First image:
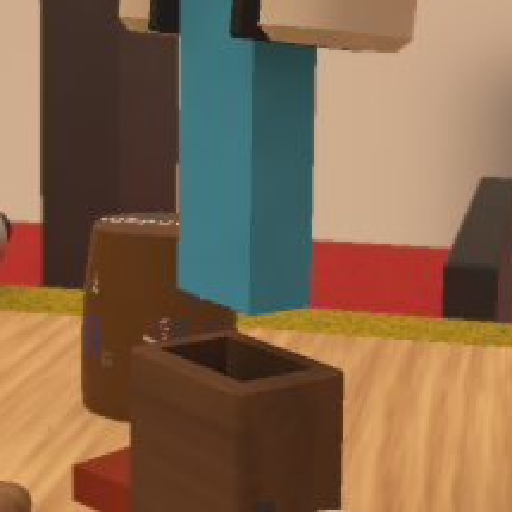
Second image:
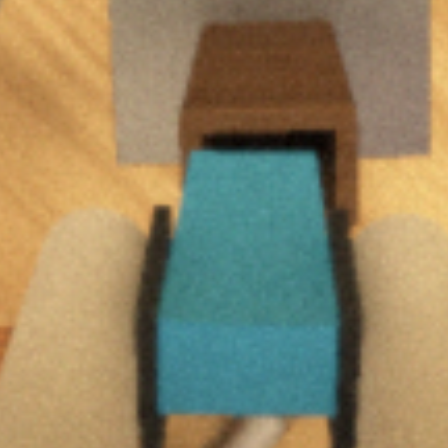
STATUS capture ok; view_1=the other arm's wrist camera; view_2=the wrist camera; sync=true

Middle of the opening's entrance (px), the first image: (234, 357)
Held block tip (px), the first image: (242, 298)
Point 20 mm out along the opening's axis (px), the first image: (236, 187)
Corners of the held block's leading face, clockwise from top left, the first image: (177, 289), (236, 281), (310, 307), (248, 316)
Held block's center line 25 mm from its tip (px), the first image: (245, 78)
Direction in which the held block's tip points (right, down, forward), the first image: [0.00, 0.99, 0.15]
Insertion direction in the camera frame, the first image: [0.00, 0.99, 0.15]
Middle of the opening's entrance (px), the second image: (269, 171)
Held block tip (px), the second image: (252, 186)
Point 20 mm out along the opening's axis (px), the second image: (270, 224)
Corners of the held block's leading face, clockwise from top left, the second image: (190, 150), (315, 153), (313, 221), (190, 218)
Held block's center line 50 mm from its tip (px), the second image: (247, 369)
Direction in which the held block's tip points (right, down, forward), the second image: [-0.01, -0.09, 1.00]
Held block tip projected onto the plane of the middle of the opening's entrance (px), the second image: (253, 168)
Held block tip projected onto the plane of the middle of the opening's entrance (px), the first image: (241, 362)
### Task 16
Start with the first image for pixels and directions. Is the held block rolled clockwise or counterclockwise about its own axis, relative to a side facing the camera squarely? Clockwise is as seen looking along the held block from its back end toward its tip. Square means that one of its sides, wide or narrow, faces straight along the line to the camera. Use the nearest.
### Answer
Counterclockwise
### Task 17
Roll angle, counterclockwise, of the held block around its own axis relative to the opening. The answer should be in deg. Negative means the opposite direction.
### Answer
-3
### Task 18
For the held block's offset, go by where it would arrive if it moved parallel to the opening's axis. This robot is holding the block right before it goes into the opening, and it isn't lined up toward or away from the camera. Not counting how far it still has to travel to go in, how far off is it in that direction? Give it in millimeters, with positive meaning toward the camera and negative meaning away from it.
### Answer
+1.9 mm
